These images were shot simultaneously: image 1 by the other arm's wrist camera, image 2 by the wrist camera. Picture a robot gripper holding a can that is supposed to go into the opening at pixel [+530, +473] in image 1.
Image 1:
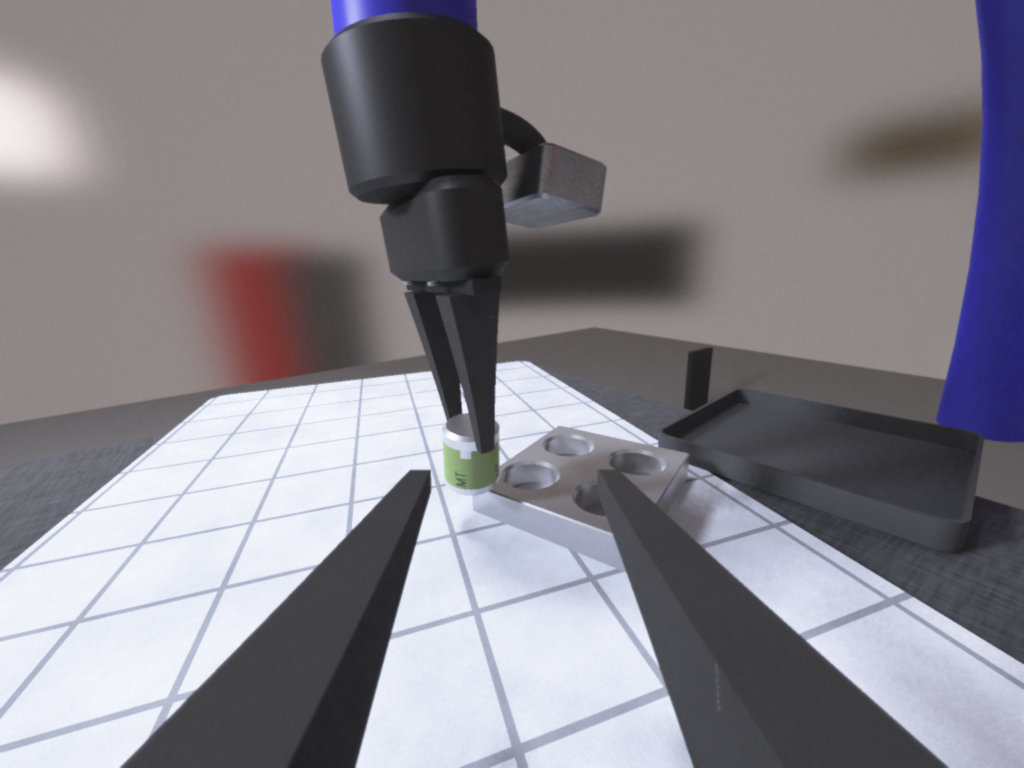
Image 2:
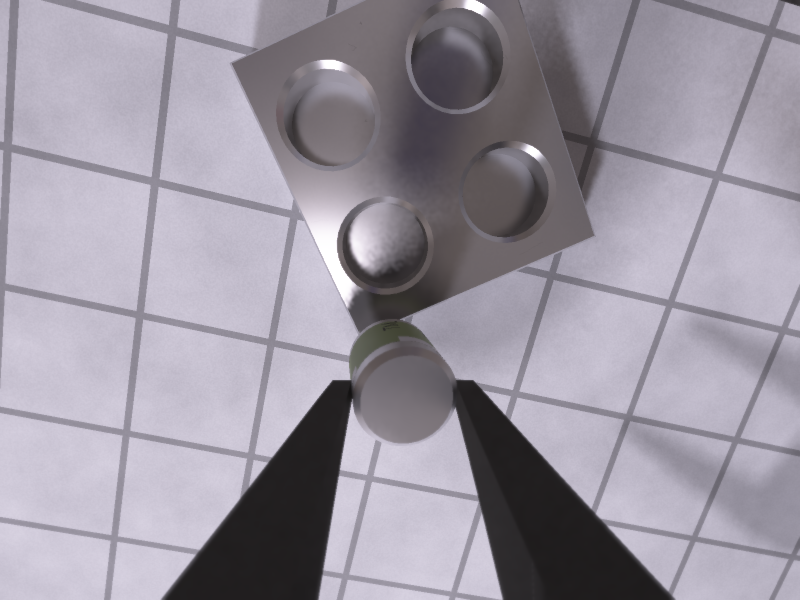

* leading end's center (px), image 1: (471, 480)
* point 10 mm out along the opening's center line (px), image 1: (530, 459)
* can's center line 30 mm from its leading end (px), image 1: (471, 434)
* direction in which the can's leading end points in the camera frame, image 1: [-0.02, 0.92, 0.39]
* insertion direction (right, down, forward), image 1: [0.04, 0.96, 0.29]
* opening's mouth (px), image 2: (385, 246)
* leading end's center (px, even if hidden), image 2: (390, 357)
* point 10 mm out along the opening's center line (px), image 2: (385, 248)
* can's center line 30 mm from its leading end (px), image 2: (403, 391)
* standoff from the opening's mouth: 9.3 mm
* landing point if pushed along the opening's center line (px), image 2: (389, 349)
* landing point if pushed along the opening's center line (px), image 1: (473, 495)
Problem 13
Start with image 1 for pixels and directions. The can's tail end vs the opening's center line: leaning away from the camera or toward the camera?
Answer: toward
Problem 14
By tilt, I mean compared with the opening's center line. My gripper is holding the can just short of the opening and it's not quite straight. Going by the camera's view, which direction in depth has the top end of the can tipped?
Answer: Toward the camera
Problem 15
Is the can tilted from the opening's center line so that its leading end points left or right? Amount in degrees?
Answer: left, 3°
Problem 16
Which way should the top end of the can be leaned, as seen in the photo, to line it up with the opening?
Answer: Left
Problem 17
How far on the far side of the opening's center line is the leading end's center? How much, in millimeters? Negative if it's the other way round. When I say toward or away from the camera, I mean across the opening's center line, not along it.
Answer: -20.6
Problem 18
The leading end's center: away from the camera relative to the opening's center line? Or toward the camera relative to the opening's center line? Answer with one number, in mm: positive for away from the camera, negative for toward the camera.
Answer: -20.6
